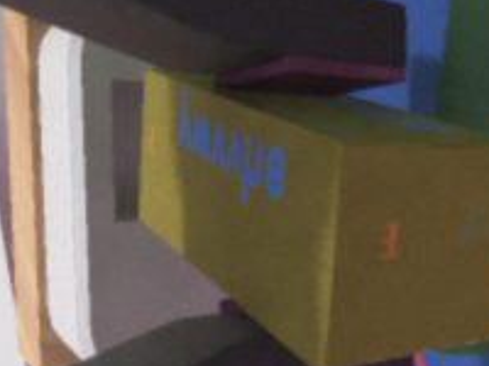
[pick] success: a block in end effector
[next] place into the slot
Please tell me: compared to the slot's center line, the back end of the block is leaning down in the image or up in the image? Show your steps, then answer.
Tip at (226, 146)
50 mm back along its center line: (371, 218)
If it were straight, that would be at (381, 165)
The difference has a component of 53.6 px down in the image
At about 8.48 px/mm, that's 53.6 / 8.48 = 6.3 mm
Its back end leans asin(6.3 / 50) = 7° that way, so its tip points up in the image
Answer: Down
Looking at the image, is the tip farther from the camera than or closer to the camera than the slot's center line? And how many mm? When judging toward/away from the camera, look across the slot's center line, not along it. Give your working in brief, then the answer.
Tip at (226, 146), slot at (195, 150)
Gap along the axis ≈ 27.8 mm
Pushed straight in, it lands at (171, 139)
Its miss has a component of 25.7 px closer to the camera
Scale that way ≈ 6.17 px/mm
Offset = 25.7 / 6.17 = 4.2 mm
Answer: Closer, 4.2 mm
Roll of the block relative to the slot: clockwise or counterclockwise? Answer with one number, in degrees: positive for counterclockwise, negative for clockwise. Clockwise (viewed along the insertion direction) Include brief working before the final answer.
Across its tip, its midline runs from (222, 211) to (229, 78)
Matched to the slot, that would run from (224, 211) to (227, 78)
So it's rolled about 2° clockwise
Answer: -2
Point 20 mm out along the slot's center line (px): (234, 156)
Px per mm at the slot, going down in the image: 5.3
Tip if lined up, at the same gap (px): (252, 159)
